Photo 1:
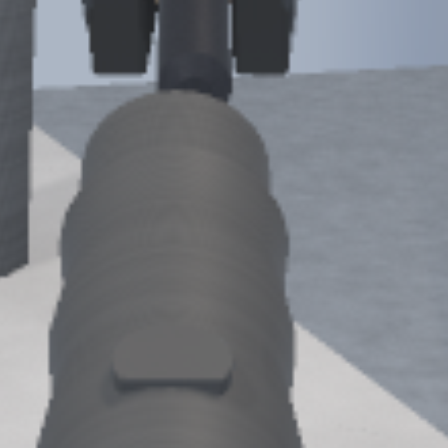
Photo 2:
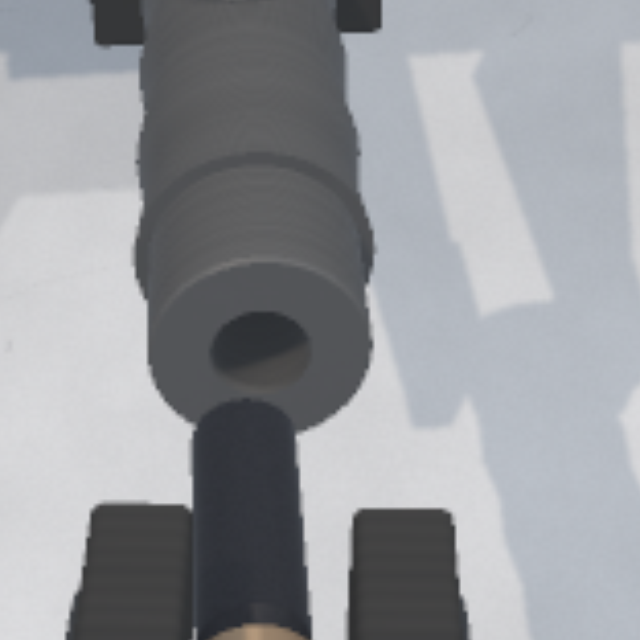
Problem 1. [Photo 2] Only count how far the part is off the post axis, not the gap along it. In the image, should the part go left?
Yes
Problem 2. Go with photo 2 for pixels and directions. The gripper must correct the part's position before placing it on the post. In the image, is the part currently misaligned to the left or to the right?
To the right
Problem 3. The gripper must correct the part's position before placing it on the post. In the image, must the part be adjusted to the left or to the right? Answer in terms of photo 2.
To the left
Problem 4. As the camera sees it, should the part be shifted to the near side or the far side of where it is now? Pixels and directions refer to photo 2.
the near side
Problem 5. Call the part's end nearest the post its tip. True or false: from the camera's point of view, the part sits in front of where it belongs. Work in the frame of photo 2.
False
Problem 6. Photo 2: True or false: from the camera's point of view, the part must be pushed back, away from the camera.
False
